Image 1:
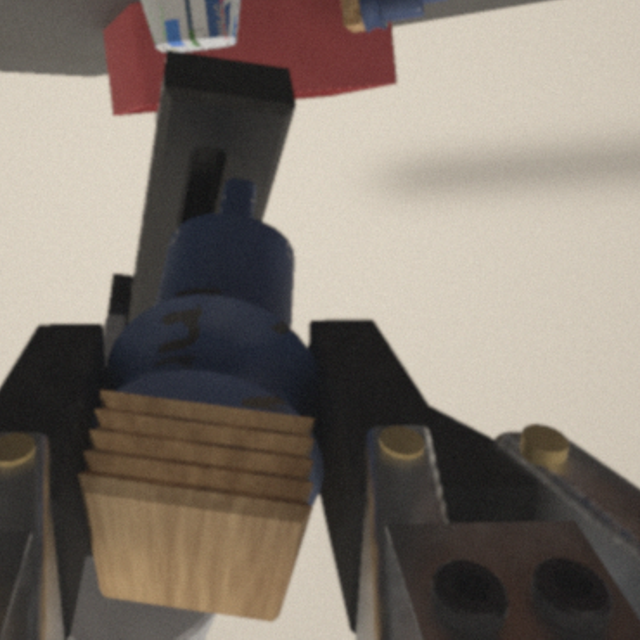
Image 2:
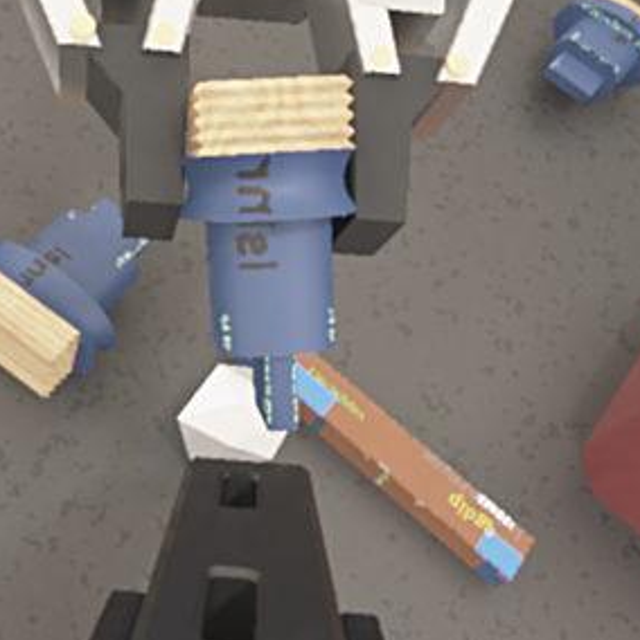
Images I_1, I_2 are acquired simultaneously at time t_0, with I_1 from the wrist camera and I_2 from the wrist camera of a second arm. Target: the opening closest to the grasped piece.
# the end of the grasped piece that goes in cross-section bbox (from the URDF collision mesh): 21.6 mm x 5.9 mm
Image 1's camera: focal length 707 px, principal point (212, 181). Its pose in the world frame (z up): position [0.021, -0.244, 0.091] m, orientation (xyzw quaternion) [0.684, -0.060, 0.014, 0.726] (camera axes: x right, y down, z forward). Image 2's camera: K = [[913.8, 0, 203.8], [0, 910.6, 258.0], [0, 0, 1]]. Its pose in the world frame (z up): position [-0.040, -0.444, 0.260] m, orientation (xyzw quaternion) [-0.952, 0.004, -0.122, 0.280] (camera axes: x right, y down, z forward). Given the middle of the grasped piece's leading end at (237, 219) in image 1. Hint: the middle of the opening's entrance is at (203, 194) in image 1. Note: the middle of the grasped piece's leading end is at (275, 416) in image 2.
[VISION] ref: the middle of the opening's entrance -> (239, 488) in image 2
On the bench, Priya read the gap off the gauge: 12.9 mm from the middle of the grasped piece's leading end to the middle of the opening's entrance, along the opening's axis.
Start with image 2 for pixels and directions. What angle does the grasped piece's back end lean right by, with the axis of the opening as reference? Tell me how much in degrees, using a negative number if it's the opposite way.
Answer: -7
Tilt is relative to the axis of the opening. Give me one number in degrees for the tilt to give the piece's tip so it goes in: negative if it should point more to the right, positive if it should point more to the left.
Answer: +7°
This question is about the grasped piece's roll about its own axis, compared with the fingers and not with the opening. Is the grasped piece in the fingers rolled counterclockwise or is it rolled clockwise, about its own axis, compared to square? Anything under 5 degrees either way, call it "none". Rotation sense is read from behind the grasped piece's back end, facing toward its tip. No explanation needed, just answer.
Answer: none
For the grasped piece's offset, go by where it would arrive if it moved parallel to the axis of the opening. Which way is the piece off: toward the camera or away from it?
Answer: Away from the camera, 5.5 mm.
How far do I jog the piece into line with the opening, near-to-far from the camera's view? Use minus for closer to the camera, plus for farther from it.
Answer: -5.5 mm
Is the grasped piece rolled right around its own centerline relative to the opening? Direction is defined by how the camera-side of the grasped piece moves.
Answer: Yes
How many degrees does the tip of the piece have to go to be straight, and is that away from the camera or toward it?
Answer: 5°, toward the camera
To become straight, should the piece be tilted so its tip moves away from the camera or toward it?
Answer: It should be tilted so its tip moves toward the camera.
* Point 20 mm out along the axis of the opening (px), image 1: (202, 262)
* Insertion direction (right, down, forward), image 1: [-0.01, -0.62, 0.78]
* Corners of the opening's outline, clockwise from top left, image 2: (223, 471), (257, 474), (257, 508), (218, 504)
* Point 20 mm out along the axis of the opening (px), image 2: (247, 381)
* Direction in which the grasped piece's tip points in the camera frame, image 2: [0.06, 0.99, 0.11]
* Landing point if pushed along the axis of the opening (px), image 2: (270, 483)
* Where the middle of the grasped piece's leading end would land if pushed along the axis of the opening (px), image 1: (235, 177)
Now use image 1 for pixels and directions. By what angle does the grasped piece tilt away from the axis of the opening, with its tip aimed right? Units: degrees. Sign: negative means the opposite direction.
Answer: 8
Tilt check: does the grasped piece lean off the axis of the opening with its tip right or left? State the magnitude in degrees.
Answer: 8 degrees right
